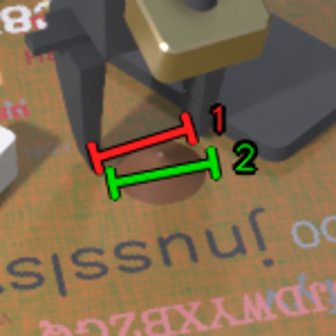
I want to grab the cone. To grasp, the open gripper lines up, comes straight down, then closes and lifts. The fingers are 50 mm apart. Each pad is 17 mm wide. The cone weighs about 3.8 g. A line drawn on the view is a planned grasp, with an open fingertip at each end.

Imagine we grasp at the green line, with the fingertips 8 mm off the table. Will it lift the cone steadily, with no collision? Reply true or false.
false
